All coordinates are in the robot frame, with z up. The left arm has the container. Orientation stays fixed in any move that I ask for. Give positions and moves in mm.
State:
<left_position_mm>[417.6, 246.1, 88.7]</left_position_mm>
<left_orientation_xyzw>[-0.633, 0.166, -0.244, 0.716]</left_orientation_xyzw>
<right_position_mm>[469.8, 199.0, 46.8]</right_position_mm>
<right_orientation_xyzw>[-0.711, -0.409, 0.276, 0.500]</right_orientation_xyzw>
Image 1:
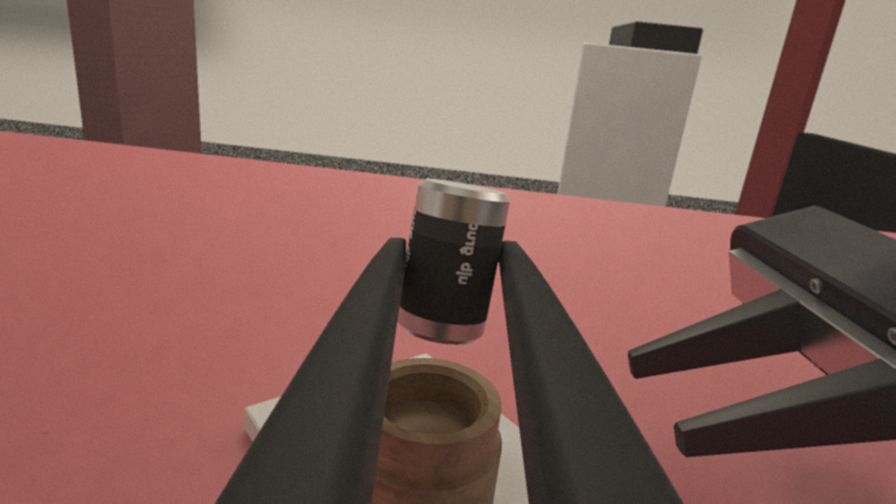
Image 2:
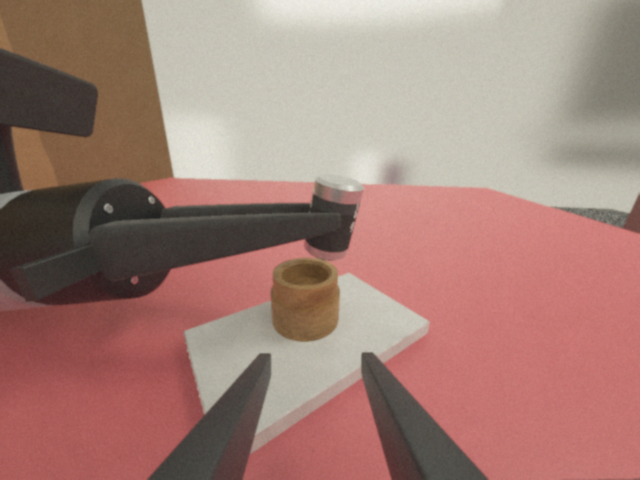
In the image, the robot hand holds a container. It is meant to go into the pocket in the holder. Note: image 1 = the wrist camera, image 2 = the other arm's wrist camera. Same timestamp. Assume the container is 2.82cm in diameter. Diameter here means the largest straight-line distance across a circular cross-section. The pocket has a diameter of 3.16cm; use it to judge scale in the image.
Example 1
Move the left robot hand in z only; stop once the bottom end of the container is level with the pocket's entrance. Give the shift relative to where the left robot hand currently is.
[0.0, 0.0, -15.8]
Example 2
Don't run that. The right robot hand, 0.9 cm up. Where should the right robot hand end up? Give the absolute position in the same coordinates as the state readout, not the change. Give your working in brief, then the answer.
Now at [469.8, 199.0, 46.8]
Move by [0.0, 0.0, 9.0]
x: 469.8 + 0.0 = 469.8
y: 199.0 + 0.0 = 199.0
z: 46.8 + 9.0 = 55.8
Answer: [469.8, 199.0, 55.8]
